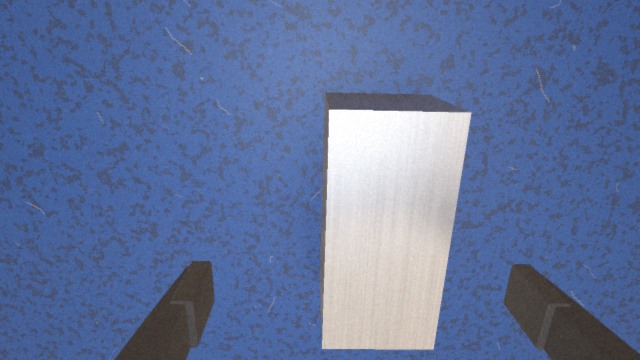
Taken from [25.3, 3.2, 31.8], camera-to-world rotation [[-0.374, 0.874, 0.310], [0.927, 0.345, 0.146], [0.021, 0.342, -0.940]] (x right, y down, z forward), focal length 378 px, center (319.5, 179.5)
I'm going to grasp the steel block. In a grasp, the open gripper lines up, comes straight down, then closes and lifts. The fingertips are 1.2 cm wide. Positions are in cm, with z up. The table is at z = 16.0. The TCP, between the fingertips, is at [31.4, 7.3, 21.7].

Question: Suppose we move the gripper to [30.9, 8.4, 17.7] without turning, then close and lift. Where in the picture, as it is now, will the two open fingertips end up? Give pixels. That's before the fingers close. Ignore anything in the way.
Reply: [266, 222] and [489, 225]

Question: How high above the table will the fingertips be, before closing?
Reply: 1.7 cm

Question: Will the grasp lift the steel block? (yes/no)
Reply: yes
